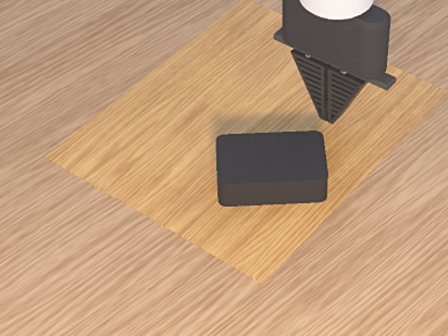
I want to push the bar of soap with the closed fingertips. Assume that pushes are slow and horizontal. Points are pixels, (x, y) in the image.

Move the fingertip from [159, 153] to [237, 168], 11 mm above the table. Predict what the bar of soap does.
It slides along with almost no turn.
